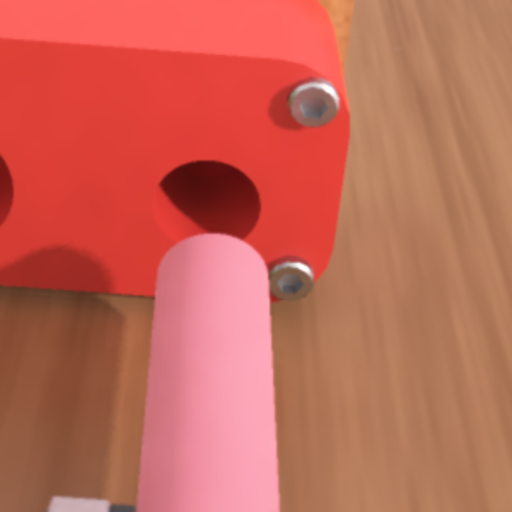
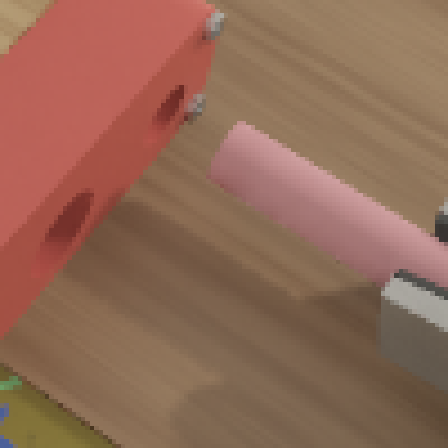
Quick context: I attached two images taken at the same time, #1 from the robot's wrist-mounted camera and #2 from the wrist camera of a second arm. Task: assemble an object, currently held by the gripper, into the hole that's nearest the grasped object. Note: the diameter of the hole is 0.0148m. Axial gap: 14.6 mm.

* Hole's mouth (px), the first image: [206, 206]
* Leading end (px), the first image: [212, 279]
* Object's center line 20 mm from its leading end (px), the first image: [210, 390]
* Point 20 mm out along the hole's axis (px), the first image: [203, 298]
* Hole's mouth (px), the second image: [165, 115]
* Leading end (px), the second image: [225, 150]
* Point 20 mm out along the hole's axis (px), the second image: [245, 164]
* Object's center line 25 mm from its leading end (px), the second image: [328, 213]
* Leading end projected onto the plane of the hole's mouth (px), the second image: [167, 114]
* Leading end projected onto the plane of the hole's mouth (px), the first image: [214, 214]
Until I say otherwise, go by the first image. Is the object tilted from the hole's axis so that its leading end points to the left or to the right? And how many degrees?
0°
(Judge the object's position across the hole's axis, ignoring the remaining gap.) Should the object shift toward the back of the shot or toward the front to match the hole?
Toward the front
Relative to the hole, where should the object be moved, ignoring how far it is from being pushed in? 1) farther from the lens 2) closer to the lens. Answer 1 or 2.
2
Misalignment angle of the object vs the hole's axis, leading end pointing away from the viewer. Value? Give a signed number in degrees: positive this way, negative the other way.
0
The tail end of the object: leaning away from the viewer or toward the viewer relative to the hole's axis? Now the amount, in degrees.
0°
